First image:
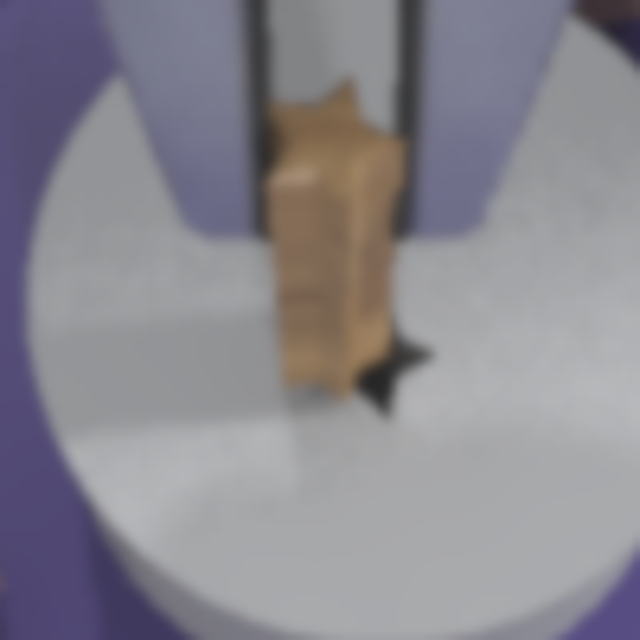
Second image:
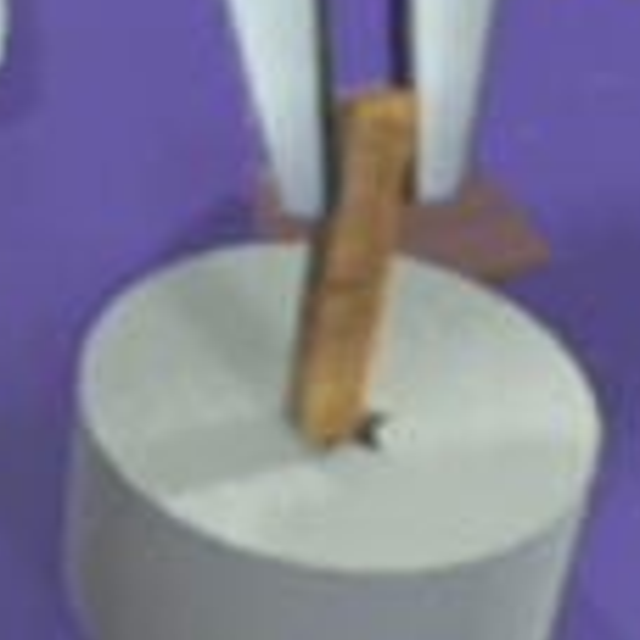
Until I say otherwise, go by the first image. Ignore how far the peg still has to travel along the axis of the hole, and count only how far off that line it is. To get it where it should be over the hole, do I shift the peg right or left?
right

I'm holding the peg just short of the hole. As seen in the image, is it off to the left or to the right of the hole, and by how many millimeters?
To the left, 3.6 mm
